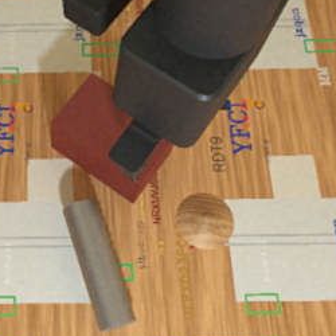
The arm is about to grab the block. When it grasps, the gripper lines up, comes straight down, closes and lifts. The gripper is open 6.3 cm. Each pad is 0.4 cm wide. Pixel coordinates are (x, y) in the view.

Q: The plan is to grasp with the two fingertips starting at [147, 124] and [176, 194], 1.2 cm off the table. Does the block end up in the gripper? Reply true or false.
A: false
